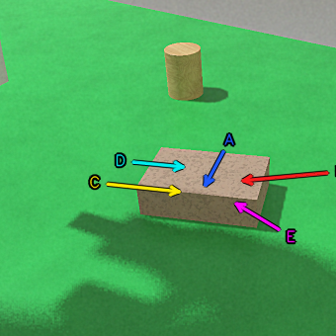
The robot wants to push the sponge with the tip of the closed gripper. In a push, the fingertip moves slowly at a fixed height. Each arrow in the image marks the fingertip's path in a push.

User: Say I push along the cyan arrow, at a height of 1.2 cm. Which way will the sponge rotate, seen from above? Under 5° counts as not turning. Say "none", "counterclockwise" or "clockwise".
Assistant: clockwise
